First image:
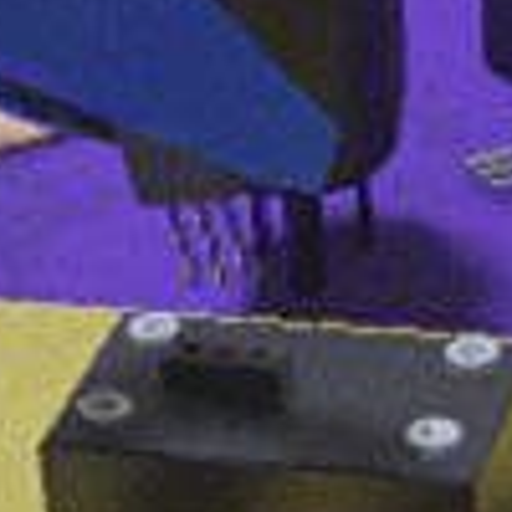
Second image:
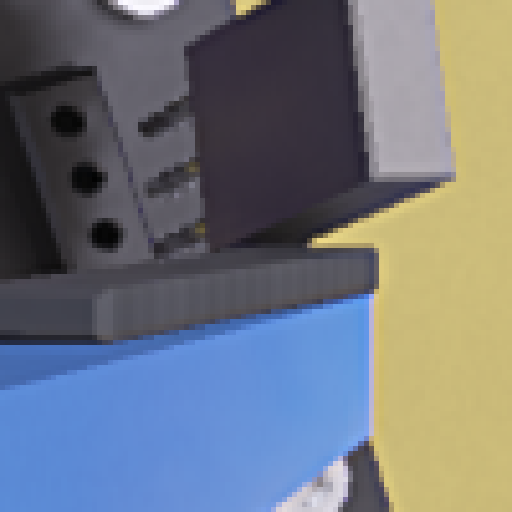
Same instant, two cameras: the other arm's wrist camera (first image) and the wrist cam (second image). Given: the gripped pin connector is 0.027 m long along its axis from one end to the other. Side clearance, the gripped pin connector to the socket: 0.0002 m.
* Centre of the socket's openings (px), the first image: [225, 350]
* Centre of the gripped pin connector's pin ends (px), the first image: [225, 284]
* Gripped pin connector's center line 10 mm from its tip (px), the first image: [195, 188]
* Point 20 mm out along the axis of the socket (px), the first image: [207, 163]
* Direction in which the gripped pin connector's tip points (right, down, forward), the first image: [0.30, 0.81, 0.50]
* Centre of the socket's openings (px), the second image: [88, 178]
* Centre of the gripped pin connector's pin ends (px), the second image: [157, 188]
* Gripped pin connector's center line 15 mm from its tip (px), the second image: [286, 124]
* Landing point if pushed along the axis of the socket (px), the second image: [101, 183]
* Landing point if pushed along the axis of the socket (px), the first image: [231, 348]
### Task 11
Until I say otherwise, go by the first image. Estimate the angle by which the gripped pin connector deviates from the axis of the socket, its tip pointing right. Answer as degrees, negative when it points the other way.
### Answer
12
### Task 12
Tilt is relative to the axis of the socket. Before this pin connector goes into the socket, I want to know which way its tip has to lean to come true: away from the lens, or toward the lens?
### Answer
Away from the lens
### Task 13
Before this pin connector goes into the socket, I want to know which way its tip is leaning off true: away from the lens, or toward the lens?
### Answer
Toward the lens
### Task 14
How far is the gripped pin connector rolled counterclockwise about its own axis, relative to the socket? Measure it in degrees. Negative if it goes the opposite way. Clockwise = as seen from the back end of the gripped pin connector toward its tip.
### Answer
-19
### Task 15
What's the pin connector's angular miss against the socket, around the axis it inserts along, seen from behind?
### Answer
19 degrees clockwise
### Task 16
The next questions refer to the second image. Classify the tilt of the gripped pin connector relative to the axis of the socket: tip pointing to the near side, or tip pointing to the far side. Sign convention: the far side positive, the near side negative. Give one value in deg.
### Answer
2
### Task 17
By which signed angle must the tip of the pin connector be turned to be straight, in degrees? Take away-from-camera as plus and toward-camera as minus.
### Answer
-2°
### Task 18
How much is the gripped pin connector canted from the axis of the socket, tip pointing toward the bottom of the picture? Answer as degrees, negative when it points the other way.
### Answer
15
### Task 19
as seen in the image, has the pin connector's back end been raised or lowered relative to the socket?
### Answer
it's been raised.
